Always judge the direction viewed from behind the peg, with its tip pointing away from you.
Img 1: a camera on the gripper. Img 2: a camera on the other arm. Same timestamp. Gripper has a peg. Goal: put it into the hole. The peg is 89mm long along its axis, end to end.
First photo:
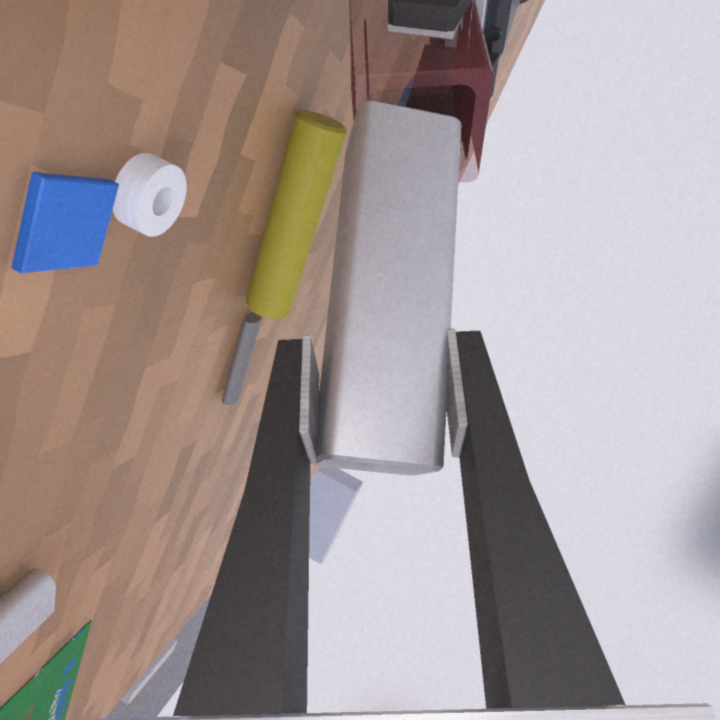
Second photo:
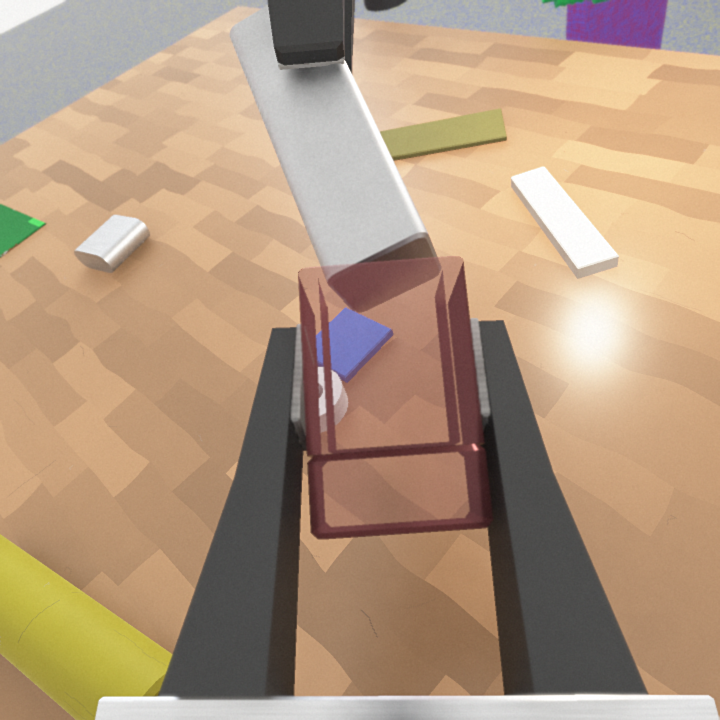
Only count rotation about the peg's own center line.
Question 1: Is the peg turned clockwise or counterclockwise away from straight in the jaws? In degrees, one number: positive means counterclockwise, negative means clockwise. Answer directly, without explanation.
-13
